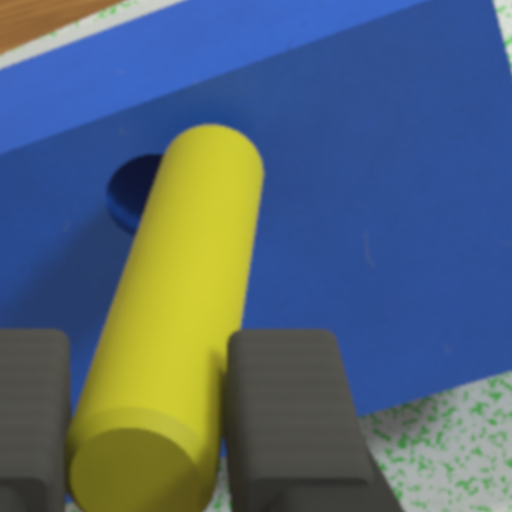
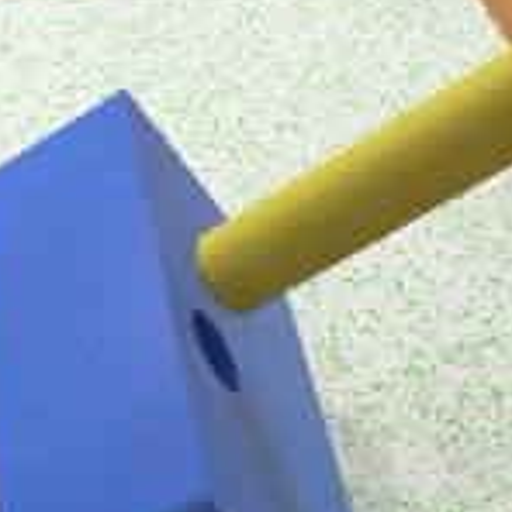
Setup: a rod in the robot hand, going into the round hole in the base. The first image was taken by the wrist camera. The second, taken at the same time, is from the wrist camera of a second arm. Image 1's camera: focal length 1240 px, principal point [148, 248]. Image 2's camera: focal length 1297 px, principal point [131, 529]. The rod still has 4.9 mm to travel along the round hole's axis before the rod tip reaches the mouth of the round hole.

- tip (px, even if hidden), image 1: [213, 169]
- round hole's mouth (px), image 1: [155, 198]
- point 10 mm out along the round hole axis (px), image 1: [155, 230]
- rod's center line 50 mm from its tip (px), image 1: [171, 336]
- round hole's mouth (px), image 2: [216, 351]
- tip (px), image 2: [218, 279]
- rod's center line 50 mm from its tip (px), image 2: [490, 120]
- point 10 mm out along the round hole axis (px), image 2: [268, 323]
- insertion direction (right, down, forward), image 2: [-0.84, 0.40, 0.37]
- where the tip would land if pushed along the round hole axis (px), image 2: [193, 292]
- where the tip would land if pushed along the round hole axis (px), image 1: [211, 154]
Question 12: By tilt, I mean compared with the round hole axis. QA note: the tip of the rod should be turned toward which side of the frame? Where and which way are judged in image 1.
Left
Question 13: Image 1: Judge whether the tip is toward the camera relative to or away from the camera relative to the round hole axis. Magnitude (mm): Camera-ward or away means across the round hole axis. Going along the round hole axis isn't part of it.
toward, 7.1 mm
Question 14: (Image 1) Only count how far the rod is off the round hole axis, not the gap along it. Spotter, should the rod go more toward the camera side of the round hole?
No
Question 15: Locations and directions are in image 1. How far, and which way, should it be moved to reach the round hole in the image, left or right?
9.0 mm left
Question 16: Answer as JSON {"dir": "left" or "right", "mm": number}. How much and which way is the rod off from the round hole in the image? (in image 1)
{"dir": "right", "mm": 9.0}
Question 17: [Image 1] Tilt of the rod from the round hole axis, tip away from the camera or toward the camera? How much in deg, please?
away, 6°
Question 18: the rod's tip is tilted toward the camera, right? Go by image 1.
no
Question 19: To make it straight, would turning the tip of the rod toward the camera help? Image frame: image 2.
Yes
